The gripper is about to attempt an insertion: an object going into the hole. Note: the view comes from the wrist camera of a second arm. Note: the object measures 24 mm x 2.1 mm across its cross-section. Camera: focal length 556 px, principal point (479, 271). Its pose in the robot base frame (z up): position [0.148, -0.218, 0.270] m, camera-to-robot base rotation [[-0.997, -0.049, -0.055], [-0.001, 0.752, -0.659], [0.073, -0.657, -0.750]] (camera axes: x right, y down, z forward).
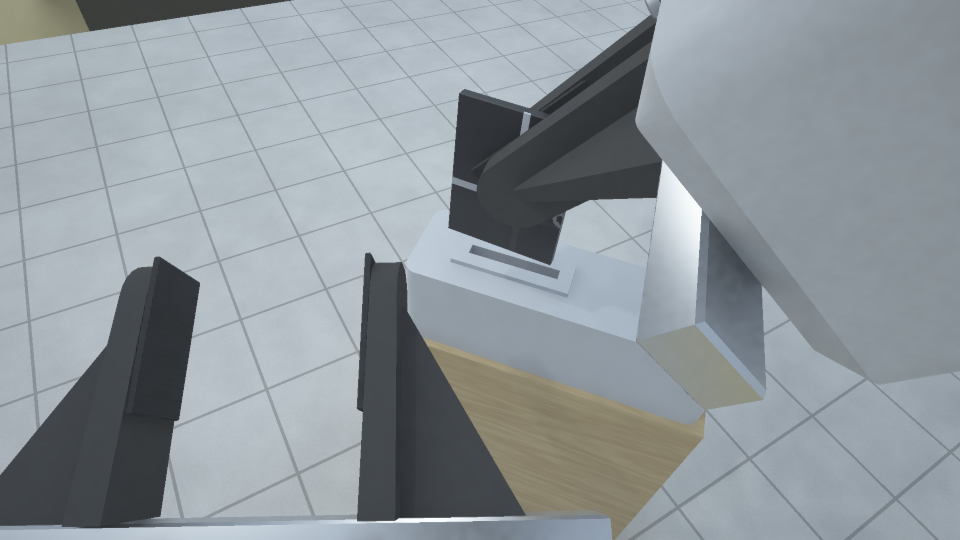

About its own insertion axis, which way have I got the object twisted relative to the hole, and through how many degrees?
Clockwise, through 5 degrees.
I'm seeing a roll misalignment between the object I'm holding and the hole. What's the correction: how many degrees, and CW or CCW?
5° CCW
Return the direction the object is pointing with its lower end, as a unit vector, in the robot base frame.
[0.03, 0.09, -1.00]
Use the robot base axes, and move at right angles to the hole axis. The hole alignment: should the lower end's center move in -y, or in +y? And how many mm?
-y, 18 mm
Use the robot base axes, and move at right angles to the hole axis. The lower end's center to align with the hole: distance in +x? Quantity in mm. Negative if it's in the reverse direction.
-7
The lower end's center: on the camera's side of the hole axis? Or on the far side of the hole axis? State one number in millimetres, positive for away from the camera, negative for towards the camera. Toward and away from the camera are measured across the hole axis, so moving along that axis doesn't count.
-19
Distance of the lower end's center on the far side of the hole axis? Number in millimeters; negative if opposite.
-19
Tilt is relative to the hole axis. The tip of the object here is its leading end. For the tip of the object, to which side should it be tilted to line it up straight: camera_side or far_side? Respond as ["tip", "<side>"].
["tip", "far_side"]
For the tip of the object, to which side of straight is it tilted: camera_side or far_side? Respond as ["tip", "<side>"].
["tip", "camera_side"]
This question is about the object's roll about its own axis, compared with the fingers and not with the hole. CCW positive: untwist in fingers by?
+7°
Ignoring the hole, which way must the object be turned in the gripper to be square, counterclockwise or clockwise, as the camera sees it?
It must be turned counterclockwise in the gripper.
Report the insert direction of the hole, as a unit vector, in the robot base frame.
[0.00, 0.00, -1.00]
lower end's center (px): (499, 244)
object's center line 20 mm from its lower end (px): (512, 166)
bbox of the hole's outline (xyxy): [468, 244, 560, 279]
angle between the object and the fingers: 40 degrees
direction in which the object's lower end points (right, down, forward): [-0.10, 0.72, 0.69]
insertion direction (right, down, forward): [-0.07, 0.66, 0.75]
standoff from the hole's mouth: 25 mm
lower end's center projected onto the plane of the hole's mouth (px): (489, 313)
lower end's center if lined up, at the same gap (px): (526, 191)
